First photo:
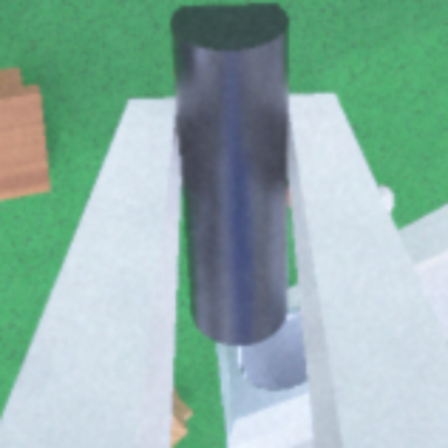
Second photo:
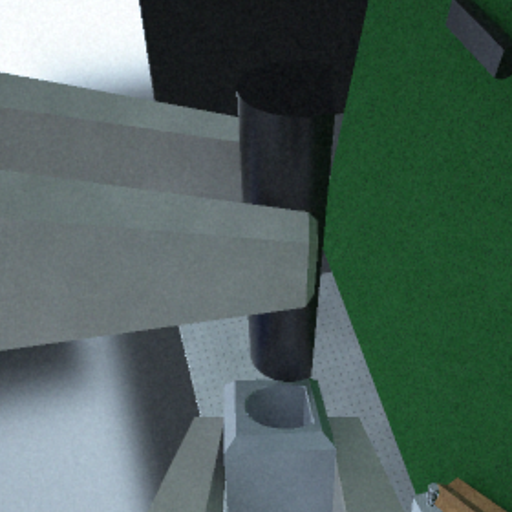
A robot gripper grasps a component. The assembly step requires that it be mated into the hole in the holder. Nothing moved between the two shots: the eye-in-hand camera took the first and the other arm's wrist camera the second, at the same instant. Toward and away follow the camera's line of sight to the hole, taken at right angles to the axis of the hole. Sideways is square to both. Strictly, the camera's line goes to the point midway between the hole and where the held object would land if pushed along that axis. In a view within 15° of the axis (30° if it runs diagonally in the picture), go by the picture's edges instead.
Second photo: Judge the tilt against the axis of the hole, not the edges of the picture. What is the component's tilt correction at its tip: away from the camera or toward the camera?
The tip needs 21° toward the camera.

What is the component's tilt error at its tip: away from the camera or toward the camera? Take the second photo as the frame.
The tip is off by 21° away from the camera.

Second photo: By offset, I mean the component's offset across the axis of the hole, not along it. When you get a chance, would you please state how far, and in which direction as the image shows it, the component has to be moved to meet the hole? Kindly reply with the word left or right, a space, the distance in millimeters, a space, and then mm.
left 0.7 mm

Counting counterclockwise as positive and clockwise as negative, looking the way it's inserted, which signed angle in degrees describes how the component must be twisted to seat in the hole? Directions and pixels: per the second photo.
5°

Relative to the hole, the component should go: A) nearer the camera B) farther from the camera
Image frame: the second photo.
A

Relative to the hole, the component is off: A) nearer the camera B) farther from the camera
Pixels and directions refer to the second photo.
B
